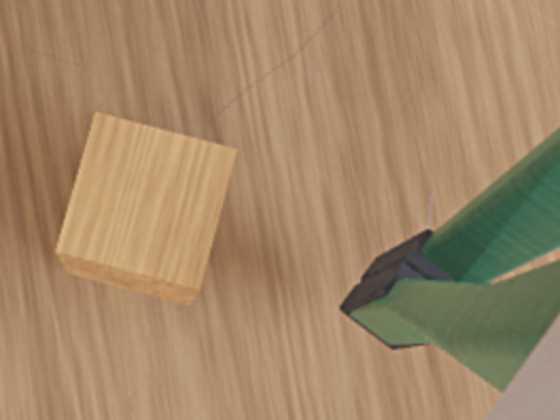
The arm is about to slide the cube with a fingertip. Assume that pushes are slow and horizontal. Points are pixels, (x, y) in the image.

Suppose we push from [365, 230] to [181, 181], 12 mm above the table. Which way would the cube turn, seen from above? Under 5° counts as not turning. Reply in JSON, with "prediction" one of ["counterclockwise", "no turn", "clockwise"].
{"prediction": "counterclockwise"}
